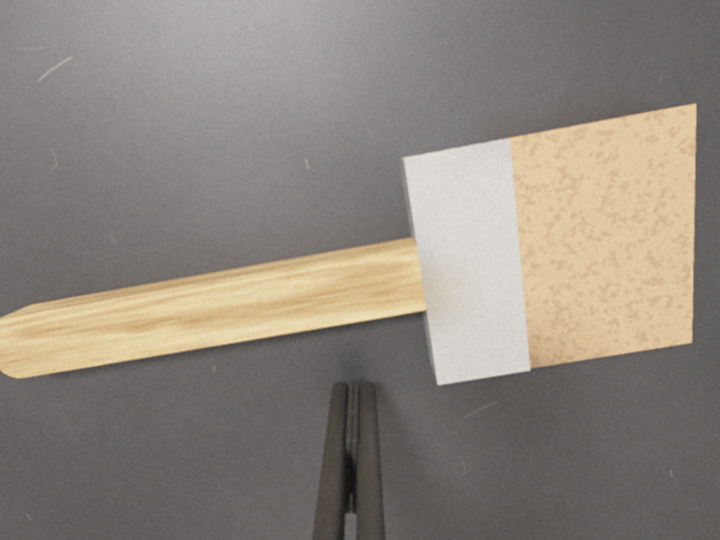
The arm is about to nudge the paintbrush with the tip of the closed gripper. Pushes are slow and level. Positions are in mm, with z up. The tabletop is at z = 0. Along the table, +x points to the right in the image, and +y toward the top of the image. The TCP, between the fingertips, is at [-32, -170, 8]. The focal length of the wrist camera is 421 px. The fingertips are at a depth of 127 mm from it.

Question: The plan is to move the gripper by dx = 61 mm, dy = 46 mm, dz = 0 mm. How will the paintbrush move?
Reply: It slides, and turns counterclockwise by about 20° (seen from above).

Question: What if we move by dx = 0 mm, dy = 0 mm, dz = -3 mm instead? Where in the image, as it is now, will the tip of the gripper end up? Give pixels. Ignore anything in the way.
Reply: [353, 404]

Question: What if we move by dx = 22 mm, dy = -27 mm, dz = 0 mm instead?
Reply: [423, 484]

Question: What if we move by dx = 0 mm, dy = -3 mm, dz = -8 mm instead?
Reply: [353, 404]
